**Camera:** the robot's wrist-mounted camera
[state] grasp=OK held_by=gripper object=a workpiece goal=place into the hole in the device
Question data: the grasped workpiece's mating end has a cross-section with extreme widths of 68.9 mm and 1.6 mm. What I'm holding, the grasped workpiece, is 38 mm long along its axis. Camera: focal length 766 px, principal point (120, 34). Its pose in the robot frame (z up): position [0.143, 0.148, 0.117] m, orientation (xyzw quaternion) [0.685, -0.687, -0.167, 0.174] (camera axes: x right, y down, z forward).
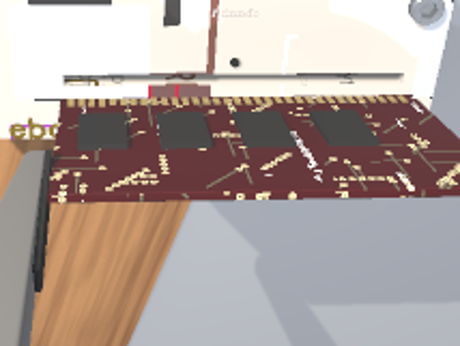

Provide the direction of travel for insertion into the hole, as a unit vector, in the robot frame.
[0.00, 0.00, -1.00]

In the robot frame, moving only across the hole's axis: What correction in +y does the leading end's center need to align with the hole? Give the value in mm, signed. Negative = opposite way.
0
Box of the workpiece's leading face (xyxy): [67, 94, 405, 106]
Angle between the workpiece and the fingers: 18.9°
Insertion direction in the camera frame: [-0.01, -0.47, 0.88]

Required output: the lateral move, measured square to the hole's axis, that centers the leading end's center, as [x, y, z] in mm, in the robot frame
[0.0, -0.4, 0.0]

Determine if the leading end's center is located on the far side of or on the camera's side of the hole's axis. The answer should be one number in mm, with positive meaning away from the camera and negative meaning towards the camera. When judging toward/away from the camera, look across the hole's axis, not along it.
0

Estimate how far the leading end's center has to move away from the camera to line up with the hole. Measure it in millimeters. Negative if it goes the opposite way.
0
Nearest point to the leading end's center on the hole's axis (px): (239, 100)

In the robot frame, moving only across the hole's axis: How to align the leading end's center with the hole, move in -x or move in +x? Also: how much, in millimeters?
0 mm

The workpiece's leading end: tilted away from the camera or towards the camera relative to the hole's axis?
Away

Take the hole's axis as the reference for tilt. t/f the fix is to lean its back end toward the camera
false
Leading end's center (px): (237, 100)
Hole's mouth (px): (233, 79)

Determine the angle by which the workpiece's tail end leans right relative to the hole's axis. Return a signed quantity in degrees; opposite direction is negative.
4.0

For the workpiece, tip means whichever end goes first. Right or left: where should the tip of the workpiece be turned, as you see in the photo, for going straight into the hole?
right
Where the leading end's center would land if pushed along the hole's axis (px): (231, 79)
